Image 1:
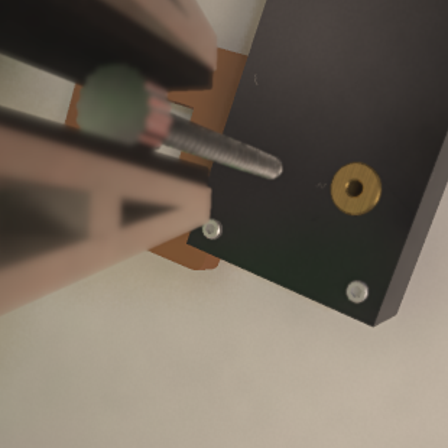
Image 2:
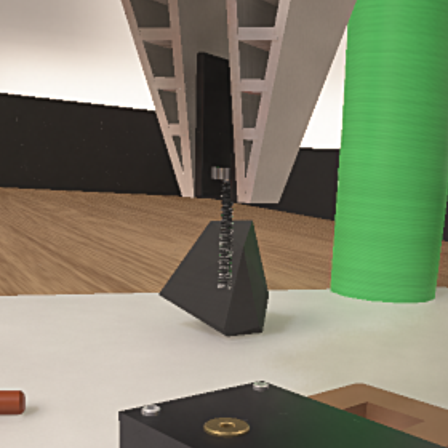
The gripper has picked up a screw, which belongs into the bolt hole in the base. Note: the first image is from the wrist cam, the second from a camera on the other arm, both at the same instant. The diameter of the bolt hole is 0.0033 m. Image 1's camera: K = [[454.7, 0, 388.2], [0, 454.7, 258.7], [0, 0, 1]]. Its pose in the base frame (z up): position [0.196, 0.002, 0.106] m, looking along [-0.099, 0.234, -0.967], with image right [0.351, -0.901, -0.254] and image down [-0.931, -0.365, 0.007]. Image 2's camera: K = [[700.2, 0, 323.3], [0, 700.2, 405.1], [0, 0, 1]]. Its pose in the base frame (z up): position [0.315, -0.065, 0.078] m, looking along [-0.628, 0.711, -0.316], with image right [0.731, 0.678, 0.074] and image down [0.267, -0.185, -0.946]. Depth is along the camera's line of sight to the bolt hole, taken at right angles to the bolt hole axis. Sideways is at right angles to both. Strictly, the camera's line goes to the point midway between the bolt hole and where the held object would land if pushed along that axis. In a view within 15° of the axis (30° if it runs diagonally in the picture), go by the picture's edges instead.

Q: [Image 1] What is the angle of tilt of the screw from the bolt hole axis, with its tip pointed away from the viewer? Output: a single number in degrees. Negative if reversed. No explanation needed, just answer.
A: 0
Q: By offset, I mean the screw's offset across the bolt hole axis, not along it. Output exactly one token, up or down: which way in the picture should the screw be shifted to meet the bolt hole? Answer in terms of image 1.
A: up
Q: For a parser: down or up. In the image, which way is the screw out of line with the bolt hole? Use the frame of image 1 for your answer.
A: down
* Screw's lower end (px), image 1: x=272, y=168
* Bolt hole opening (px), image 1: x=354, y=188
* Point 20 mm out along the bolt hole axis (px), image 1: x=312, y=169
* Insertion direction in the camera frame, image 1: [0.25, -0.01, 0.97]
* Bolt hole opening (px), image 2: x=226, y=424
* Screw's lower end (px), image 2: x=224, y=287
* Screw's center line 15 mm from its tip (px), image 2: x=226, y=217
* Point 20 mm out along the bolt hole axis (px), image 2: x=229, y=340
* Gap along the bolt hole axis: 31.5 mm
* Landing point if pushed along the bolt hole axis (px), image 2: x=220, y=422
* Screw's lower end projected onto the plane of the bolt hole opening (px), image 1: x=352, y=197
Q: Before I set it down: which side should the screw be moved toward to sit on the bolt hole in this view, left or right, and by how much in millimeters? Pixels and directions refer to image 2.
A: Right, 1.4 millimeters
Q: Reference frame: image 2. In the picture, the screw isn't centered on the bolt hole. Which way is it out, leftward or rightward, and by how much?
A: Leftward, 1.4 mm
